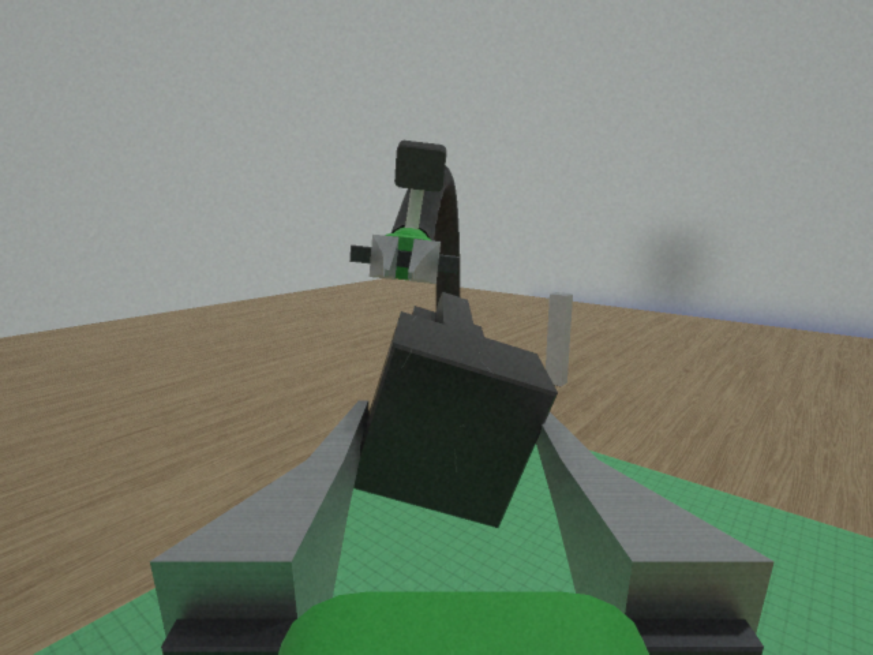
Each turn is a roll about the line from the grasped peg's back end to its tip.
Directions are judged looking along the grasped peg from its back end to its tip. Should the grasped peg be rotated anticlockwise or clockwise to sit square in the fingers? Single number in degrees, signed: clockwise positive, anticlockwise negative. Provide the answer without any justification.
-18

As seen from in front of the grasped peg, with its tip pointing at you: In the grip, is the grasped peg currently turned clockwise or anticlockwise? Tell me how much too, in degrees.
18° anticlockwise

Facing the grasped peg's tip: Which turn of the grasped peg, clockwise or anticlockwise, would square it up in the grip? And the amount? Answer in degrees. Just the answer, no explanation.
18° clockwise
